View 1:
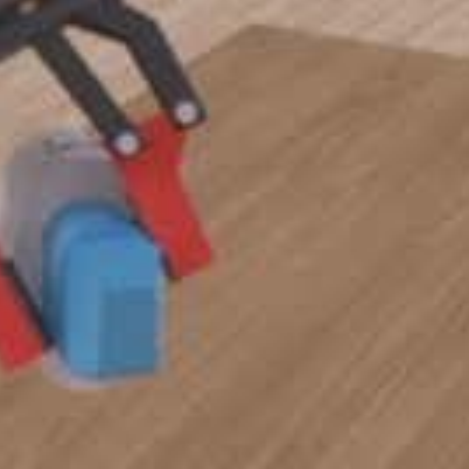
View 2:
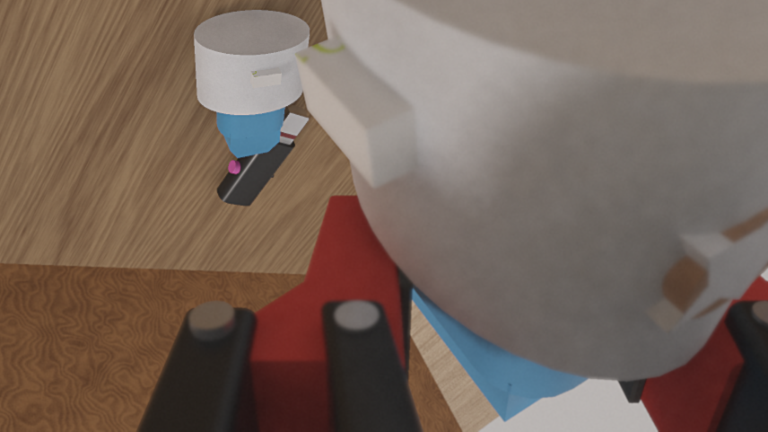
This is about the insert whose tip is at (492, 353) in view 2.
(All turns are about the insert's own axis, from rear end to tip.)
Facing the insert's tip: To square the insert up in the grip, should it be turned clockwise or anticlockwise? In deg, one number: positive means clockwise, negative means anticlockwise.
-29
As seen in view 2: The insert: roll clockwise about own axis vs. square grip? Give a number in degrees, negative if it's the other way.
-29
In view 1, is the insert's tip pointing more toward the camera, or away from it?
Toward
